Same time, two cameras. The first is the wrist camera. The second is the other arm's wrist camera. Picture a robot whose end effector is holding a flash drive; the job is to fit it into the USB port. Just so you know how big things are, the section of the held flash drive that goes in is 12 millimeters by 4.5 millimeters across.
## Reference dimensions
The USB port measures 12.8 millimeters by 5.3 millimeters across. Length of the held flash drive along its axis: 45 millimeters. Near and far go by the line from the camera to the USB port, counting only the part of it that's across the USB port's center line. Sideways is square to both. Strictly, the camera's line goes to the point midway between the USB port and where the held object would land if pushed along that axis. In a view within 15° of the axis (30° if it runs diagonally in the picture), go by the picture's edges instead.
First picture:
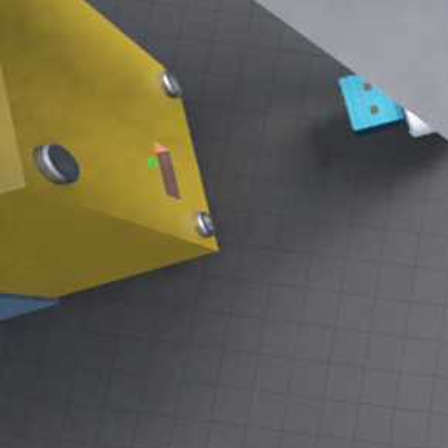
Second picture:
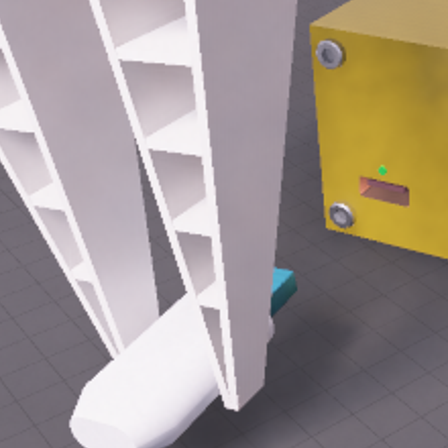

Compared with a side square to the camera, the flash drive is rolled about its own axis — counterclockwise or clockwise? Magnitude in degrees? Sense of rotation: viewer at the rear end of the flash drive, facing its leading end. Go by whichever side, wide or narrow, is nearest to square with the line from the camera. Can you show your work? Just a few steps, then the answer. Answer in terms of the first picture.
Across its leading end, its midline runs from (339, 83) to (355, 134)
Square to the camera, that would run from (337, 80) to (356, 136)
So it's rolled about 24° clockwise
=> 24 degrees clockwise

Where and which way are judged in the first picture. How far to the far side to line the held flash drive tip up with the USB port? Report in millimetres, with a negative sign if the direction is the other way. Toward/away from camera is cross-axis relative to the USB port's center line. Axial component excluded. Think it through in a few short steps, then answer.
The first picture: leading end at (347, 108), USB port at (168, 171)
The second picture: leading end at (269, 275), USB port at (384, 191)
Let g be the gap along the axis, d the offset away from the first picture's camera, and s the offset downward in the first picture
s ≈ -2.6 mm
In the first picture it looks 37.7 mm out along the axis: 0.9 g + 0.44 d = 37.7
In the second picture it looks -2.7 mm across the axis (down is positive): 0.95 d - 0.32 s = -2.7
Solving: g = 43.7 mm, d = -3.7 mm
=> +3.7

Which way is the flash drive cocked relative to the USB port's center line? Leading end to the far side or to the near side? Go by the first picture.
near side

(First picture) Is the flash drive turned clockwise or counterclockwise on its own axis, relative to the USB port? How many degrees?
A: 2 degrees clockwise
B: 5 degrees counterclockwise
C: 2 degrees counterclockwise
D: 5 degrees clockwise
B

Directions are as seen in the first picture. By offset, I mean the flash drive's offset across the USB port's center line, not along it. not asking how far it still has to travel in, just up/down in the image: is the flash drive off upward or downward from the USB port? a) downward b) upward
b

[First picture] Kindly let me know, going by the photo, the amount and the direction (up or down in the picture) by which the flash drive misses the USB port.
Up, 2.6 mm
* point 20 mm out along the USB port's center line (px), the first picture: (253, 148)
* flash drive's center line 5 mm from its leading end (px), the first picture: (369, 103)
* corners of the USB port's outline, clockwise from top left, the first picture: (153, 141), (169, 150), (181, 201), (166, 194)
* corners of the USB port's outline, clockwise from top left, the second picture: (358, 175), (408, 187), (409, 207), (360, 195)
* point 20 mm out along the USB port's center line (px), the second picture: (336, 234)
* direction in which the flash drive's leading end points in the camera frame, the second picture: [0.41, -0.46, 0.79]
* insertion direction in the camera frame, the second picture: [0.41, -0.41, 0.81]
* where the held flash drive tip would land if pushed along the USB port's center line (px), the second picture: (384, 174)
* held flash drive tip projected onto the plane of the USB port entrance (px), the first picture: (153, 162)
